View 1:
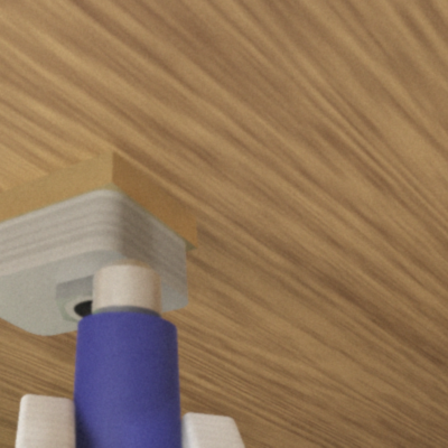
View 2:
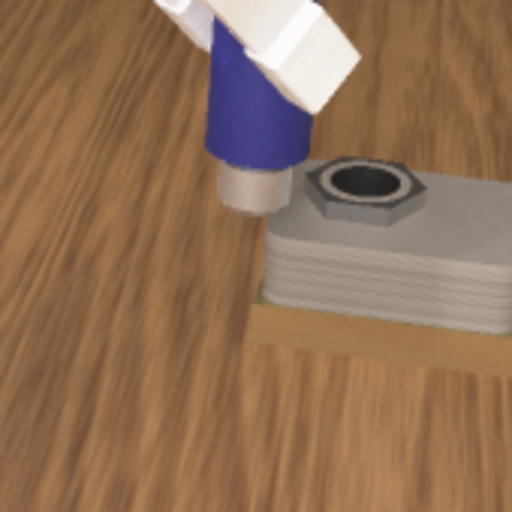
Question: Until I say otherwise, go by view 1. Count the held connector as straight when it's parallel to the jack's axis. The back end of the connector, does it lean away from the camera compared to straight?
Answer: Yes

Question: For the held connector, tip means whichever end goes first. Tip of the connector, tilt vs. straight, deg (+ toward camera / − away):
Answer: 3.4°

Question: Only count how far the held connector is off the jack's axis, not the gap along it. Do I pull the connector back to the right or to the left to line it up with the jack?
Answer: left

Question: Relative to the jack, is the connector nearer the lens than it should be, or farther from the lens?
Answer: Nearer
